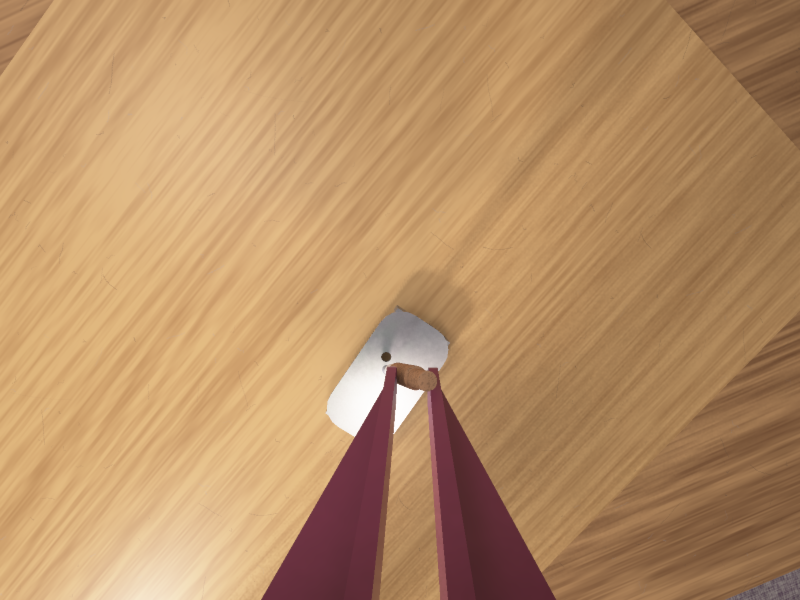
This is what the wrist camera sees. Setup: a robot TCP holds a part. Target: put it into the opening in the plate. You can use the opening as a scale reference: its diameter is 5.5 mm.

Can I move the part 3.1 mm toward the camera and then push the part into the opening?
No. Tilt the part's rear end 12 degrees left and 15 degrees away from the camera, pivoting on its tip. Then make that move, and slide it straight in.

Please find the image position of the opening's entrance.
[386, 357]

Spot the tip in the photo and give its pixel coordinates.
[386, 369]

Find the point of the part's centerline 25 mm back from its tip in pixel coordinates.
[398, 373]

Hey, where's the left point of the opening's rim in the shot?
[381, 357]

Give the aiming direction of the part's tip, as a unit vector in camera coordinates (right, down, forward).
[-0.25, 0.11, 0.96]

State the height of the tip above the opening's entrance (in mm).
11.7 mm

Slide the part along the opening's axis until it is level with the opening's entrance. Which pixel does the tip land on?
[386, 362]
